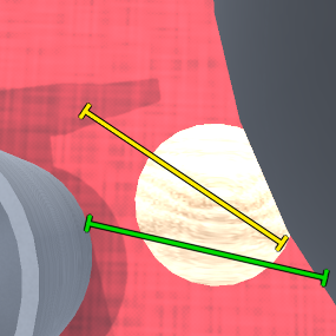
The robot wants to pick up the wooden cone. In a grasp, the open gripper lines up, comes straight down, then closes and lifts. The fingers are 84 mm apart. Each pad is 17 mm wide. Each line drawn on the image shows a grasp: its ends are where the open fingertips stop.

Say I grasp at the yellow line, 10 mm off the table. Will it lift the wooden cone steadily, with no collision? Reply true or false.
false
